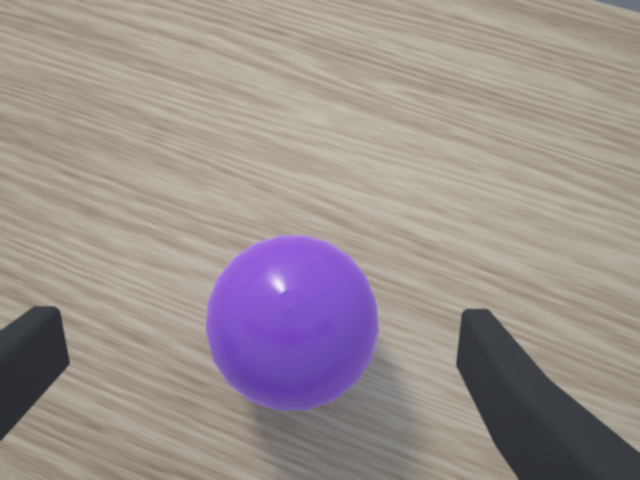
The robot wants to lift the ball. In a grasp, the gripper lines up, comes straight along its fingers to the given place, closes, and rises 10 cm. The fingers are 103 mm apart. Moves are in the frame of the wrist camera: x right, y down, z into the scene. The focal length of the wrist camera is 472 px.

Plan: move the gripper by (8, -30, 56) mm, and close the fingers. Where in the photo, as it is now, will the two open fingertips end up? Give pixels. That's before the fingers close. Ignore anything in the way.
(165, 227) and (436, 229)

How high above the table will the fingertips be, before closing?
52 mm

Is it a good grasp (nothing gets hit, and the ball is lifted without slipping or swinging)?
No

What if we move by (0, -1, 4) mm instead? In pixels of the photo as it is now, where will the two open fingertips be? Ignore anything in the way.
(73, 330) and (454, 332)

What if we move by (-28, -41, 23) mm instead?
(16, 190) and (346, 192)
